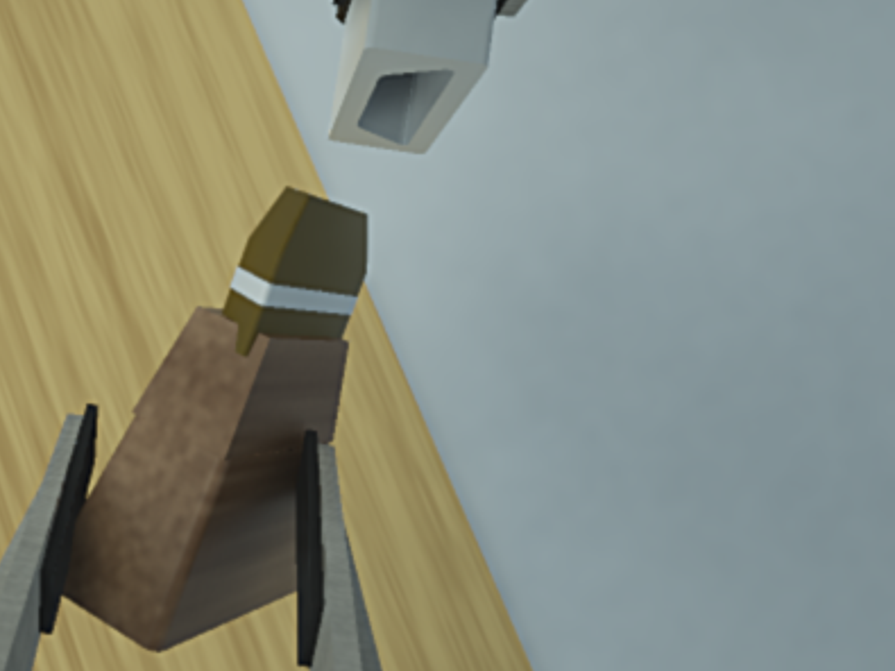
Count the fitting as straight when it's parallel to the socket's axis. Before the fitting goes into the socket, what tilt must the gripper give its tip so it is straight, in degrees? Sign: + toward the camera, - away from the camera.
-15°

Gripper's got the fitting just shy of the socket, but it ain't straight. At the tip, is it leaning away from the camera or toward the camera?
Toward

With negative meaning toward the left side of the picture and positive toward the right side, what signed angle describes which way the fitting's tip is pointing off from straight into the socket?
+12°

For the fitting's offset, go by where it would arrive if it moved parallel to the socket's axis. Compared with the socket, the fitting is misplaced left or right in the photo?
Left

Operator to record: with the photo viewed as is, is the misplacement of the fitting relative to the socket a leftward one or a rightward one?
Leftward

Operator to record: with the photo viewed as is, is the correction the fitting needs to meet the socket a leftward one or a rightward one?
Rightward
